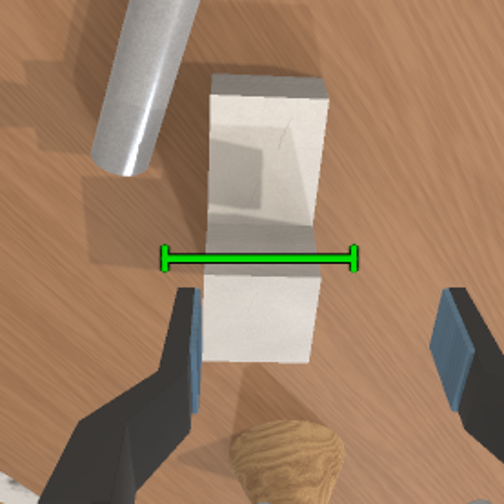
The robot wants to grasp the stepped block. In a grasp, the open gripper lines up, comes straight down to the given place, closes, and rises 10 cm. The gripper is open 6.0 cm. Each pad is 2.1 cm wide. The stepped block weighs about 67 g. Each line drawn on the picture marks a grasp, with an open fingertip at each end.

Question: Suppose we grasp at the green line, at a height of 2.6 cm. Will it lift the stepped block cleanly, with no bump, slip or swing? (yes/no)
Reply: yes
